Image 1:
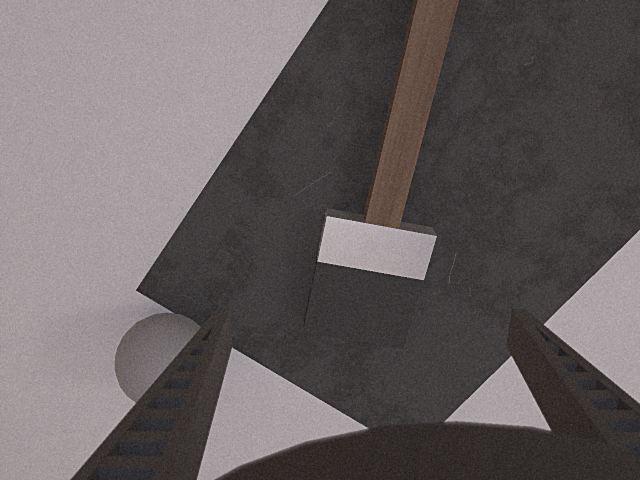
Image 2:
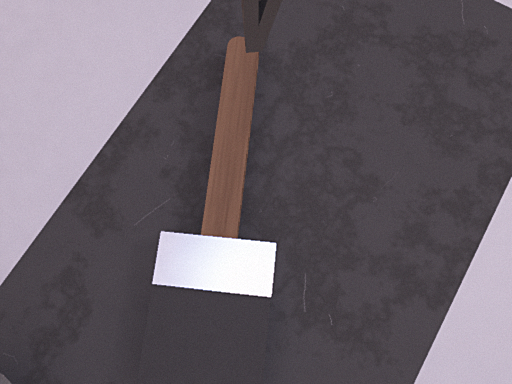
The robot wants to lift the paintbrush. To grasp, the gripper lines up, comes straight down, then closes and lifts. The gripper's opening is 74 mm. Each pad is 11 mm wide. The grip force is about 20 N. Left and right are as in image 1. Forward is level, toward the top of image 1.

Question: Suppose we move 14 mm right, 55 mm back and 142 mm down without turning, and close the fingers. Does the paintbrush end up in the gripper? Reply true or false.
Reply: true

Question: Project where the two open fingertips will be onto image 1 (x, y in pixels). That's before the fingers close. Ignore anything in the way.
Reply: [304, 277] and [438, 277]

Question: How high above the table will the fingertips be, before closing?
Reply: 6 mm

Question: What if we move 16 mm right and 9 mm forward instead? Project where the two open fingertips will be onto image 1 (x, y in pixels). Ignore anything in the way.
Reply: [290, 297] and [575, 297]

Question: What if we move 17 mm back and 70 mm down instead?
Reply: [262, 271] and [446, 271]

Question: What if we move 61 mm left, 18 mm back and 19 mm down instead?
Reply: [50, 343] and [286, 343]

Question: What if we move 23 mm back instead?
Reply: [236, 396] and [498, 397]

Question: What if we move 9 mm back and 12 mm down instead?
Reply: [239, 331] and [491, 331]

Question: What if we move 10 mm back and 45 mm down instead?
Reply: [253, 285] and [464, 285]
